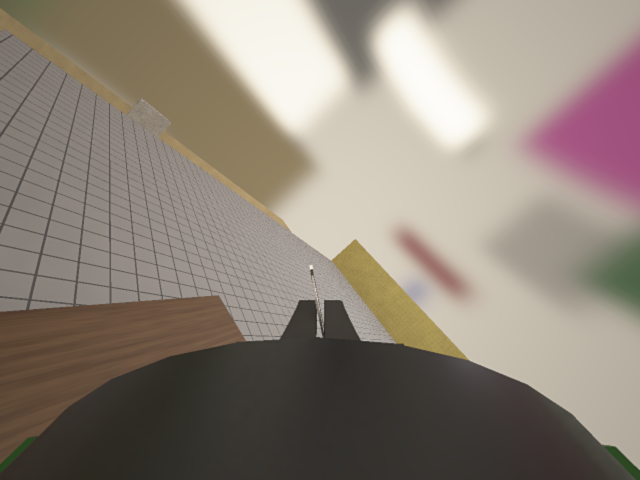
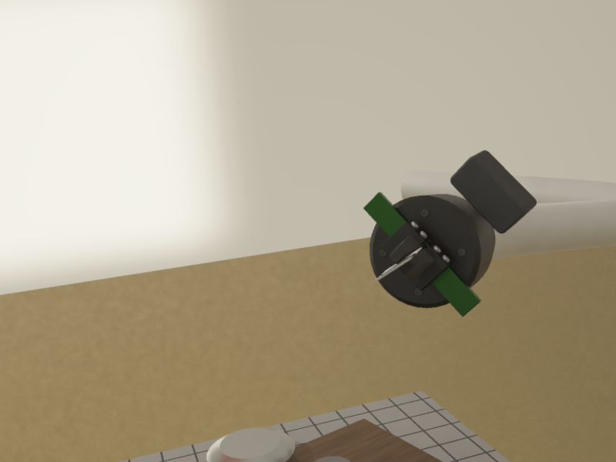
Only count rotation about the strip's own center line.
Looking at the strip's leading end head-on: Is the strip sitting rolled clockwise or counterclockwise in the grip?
Clockwise
